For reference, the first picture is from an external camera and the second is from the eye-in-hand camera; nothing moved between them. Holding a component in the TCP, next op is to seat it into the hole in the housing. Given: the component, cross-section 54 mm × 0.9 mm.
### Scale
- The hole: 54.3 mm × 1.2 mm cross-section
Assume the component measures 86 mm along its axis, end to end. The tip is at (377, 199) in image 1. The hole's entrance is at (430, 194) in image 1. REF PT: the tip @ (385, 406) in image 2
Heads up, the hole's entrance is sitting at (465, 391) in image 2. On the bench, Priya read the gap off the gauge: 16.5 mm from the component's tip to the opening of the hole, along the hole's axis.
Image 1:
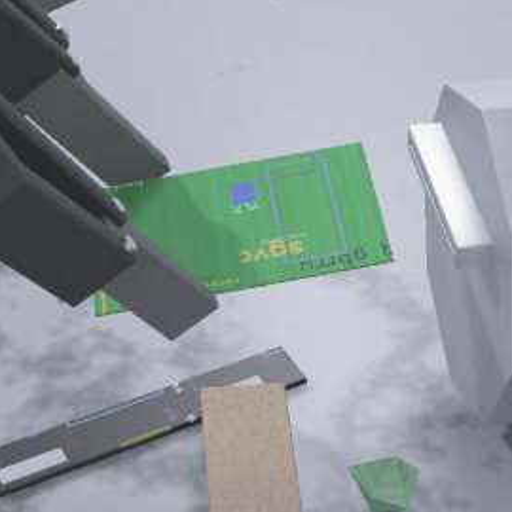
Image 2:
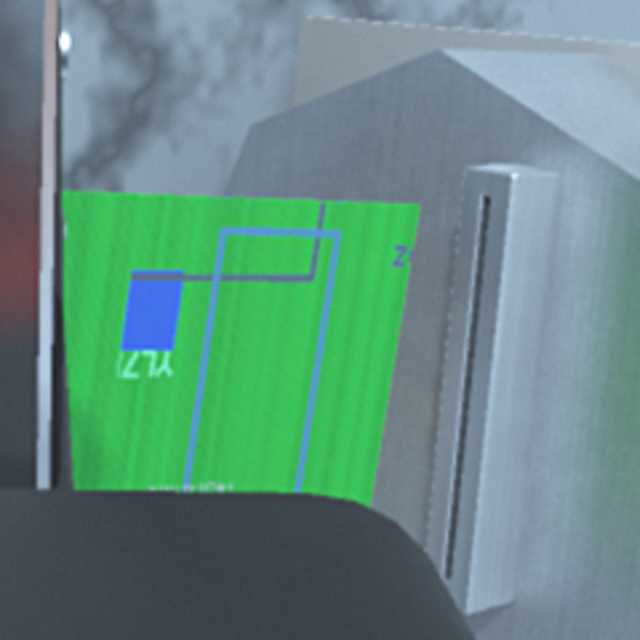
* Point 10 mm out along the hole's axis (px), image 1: (398, 197)
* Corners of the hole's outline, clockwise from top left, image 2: (481, 203), (488, 204), (450, 574), (443, 571)
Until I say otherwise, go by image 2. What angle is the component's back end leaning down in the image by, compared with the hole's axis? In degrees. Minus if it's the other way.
-5
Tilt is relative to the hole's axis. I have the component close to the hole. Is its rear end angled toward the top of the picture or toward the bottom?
Top
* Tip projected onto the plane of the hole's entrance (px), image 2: (466, 392)
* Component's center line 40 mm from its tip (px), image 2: (128, 416)
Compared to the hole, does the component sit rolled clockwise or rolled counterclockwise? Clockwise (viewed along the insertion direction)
Clockwise
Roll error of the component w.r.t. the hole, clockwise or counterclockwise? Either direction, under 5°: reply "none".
none
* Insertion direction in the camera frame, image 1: [0.97, -0.11, 0.21]
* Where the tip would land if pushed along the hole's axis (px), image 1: (431, 194)
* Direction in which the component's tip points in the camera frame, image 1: [0.98, -0.19, 0.08]
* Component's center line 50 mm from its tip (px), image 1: (211, 229)
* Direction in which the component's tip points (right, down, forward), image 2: [0.88, 0.03, 0.47]
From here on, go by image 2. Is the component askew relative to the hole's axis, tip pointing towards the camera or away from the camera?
Towards
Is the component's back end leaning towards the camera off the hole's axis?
No
